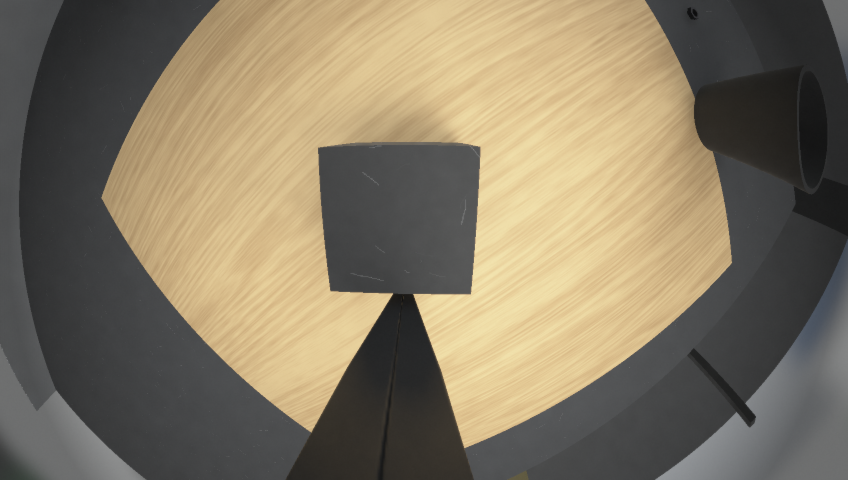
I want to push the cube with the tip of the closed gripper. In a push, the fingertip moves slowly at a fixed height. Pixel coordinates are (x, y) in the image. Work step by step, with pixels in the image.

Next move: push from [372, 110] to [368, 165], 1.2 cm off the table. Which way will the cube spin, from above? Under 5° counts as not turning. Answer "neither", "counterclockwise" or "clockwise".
Center of mass: [403, 206]
Looking along the push, its line passes 2.2 cm right of the center of mass.
Pushing on the right turns it counterclockwise.
Answer: counterclockwise
